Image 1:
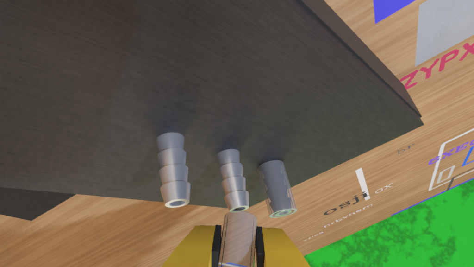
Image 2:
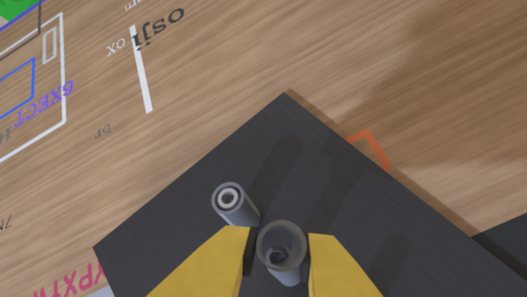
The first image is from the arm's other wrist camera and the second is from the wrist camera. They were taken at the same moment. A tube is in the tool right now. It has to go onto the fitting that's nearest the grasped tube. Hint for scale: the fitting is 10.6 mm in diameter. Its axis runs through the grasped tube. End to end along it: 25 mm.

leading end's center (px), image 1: [240, 218]
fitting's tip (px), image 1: [239, 209]
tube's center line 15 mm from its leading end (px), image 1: [237, 254]
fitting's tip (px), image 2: [276, 257]
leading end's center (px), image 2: [275, 246]
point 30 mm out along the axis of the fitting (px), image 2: [253, 230]
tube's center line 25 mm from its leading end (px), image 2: [281, 245]
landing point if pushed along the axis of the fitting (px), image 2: [277, 248]
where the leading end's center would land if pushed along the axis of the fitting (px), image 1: [239, 211]
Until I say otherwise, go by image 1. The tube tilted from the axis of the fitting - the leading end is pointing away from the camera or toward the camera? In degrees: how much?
away, 15°
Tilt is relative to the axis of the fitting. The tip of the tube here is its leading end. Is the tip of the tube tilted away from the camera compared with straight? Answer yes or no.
yes
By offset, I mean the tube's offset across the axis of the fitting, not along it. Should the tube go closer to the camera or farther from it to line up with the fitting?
Closer
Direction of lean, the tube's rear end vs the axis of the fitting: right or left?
left
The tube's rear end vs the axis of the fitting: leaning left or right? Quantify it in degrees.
left, 16°
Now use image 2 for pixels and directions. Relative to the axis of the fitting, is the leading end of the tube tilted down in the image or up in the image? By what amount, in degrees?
up, 15°
